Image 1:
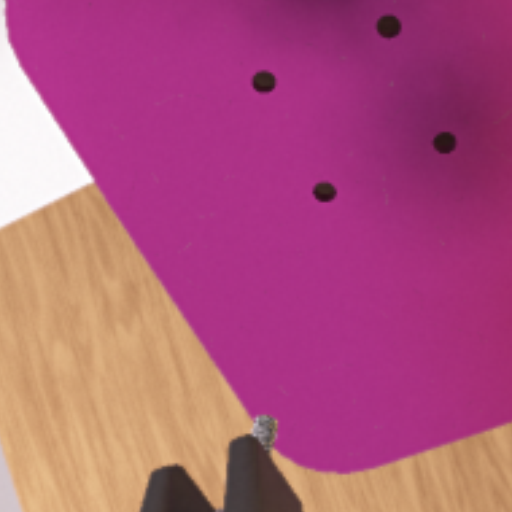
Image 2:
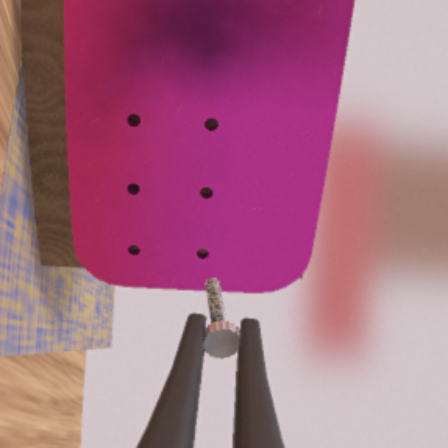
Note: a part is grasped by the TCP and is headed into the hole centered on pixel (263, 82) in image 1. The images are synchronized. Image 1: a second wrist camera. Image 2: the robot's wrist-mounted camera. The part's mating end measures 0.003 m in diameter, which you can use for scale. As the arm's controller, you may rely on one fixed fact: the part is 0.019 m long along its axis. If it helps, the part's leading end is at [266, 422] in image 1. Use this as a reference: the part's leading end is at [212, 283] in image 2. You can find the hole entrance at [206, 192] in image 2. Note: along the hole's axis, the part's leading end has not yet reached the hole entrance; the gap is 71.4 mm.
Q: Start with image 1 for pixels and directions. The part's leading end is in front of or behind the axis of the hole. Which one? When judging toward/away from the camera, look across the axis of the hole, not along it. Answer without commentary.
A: Behind

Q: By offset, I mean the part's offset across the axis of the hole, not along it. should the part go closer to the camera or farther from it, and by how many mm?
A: closer to the camera, 14.4 mm
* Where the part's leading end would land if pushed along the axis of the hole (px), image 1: [303, 165]
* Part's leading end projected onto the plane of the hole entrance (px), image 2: [213, 143]
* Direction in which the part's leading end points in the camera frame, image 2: [-0.17, -0.52, 0.84]
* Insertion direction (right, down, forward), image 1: [0.07, -0.57, 0.82]
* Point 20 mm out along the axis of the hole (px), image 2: [205, 225]
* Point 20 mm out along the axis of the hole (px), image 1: [251, 127]

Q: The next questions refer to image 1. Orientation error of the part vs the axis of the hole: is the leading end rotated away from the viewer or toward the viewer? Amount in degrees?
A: Can't tell exactly from this view: somewhere between 15.0° toward and 23.0° away. I'd look again from closer, or from another side.
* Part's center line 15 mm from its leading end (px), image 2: [220, 330]

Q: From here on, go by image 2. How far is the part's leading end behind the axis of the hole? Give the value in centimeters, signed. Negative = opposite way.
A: -1.73

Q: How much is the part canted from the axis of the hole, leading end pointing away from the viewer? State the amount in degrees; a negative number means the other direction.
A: 1.6
